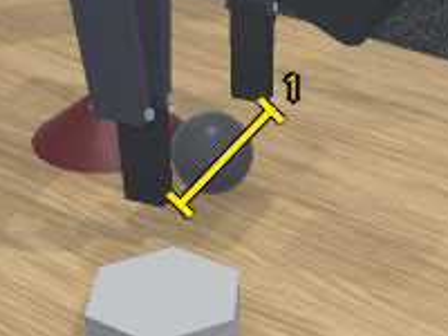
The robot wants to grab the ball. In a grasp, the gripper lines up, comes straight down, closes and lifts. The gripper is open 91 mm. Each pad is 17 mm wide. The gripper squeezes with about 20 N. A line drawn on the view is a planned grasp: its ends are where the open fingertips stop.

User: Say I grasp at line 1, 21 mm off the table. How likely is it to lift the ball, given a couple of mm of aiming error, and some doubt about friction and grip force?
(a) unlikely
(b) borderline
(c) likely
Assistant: c
